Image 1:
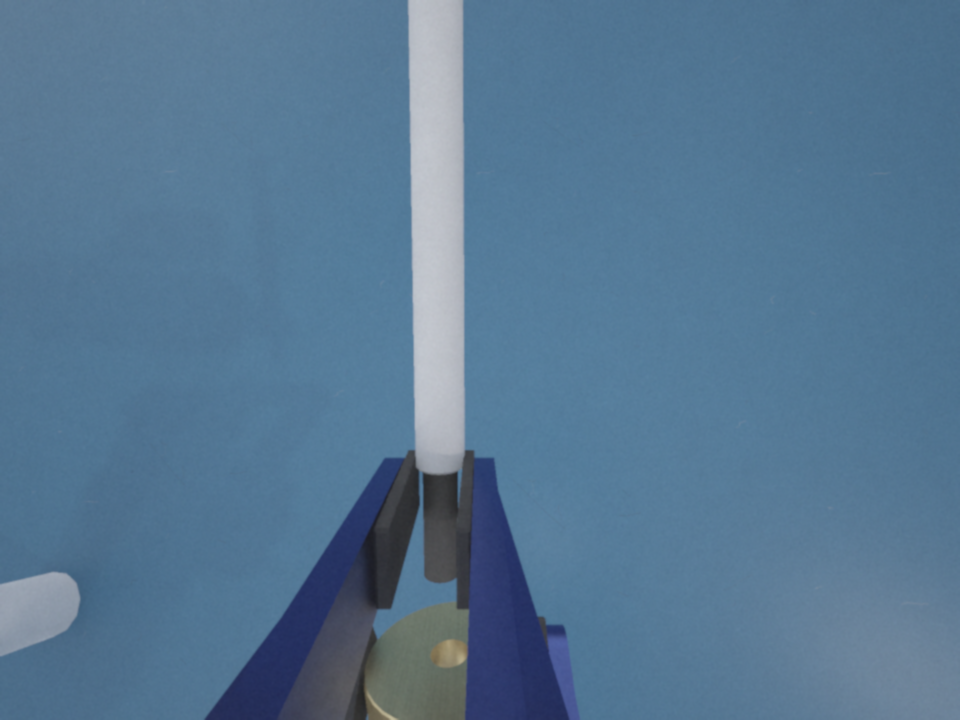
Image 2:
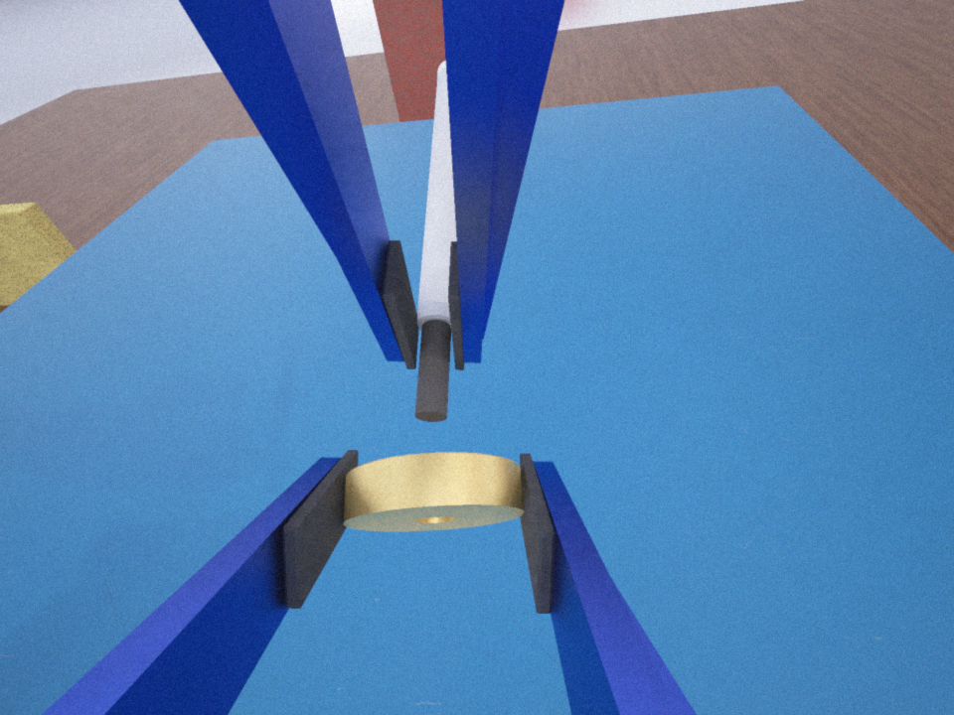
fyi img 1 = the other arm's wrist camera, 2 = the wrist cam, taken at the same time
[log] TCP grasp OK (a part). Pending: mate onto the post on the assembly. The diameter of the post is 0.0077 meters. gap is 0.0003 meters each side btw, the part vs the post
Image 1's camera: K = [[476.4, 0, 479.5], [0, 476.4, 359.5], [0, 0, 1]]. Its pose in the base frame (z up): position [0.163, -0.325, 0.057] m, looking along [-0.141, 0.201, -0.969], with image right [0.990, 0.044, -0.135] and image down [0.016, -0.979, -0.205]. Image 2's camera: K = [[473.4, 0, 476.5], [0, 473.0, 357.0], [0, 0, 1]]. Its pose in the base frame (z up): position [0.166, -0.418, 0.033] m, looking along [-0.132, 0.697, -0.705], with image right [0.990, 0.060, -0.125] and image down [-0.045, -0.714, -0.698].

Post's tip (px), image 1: (441, 573)
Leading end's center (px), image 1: (449, 653)
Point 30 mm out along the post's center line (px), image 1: (442, 696)
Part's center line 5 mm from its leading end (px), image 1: (451, 674)
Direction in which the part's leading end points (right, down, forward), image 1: [-0.09, -0.99, -0.12]
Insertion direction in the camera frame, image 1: [0.00, -0.99, -0.11]
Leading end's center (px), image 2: (434, 474)
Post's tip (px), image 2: (431, 416)
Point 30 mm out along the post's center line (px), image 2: (422, 553)
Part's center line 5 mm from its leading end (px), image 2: (435, 498)
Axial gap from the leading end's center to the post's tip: 14.8 mm
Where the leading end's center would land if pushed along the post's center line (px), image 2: (438, 408)
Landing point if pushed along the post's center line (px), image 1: (449, 588)
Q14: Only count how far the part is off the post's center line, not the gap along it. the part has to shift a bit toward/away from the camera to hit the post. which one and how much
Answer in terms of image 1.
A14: away, 5.8 mm
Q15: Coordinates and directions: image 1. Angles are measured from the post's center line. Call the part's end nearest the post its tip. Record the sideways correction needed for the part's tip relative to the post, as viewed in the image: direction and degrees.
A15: Right, 5.0°
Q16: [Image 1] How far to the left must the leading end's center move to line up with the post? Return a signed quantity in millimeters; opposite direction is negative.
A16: 1.7
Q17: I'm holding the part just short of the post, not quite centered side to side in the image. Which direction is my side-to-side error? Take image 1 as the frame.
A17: Rightward.
